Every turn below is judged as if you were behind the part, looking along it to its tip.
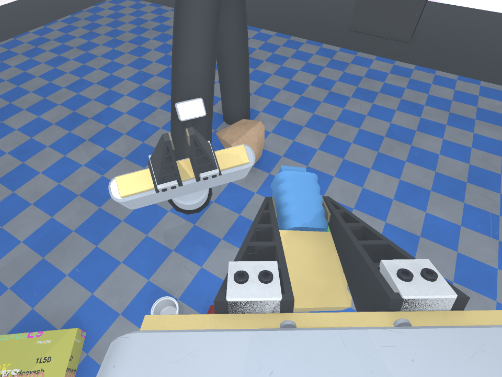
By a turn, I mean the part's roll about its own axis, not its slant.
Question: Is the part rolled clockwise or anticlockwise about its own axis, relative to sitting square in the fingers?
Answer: Clockwise
